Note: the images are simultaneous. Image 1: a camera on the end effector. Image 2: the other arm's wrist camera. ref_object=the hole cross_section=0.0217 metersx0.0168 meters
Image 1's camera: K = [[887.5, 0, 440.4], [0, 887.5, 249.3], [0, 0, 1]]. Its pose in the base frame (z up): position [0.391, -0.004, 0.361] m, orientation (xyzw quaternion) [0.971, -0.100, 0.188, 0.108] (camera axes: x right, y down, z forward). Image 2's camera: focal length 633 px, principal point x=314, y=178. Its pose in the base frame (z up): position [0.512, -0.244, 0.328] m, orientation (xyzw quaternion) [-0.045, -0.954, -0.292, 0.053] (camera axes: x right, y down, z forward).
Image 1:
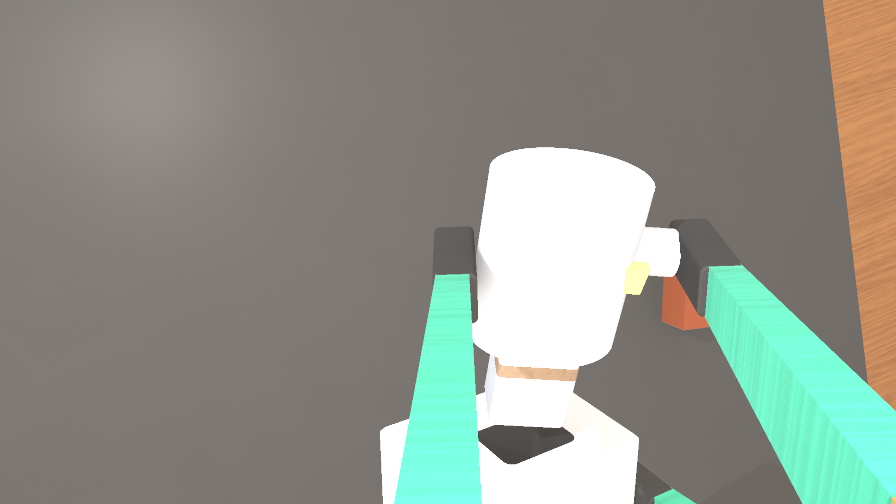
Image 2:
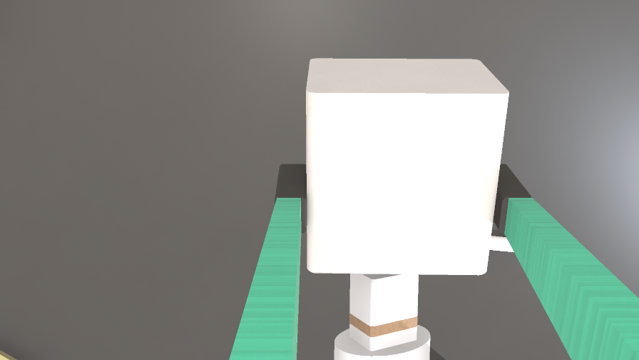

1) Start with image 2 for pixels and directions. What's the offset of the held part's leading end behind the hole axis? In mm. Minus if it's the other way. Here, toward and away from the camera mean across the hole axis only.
0.4
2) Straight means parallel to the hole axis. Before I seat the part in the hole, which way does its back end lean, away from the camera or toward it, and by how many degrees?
Toward the camera, by 13 degrees.
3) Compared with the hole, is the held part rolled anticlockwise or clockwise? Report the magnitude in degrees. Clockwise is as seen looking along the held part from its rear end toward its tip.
Clockwise, 30°
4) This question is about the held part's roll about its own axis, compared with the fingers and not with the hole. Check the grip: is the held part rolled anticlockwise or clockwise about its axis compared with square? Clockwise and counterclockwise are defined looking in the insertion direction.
Anticlockwise
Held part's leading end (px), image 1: x=523, y=407
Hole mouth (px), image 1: x=524, y=436
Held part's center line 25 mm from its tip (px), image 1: x=539, y=329
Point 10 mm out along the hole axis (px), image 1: x=525, y=402
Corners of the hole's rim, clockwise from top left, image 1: x=470, y=433, x=537, y=408, x=578, y=438, x=509, y=467
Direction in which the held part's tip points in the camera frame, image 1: [-0.10, 0.83, 0.55]
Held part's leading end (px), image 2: x=384, y=269
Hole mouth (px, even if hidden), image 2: x=384, y=247
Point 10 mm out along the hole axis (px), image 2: x=383, y=274
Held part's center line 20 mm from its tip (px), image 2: x=383, y=326
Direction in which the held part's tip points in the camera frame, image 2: [0.00, -0.98, -0.18]
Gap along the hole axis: 8.5 mm
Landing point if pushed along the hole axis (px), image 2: x=385, y=247
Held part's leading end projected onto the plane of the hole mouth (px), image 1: x=522, y=435
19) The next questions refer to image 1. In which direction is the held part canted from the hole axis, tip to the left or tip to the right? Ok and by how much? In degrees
Left, 8°
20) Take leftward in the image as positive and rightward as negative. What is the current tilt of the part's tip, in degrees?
8°
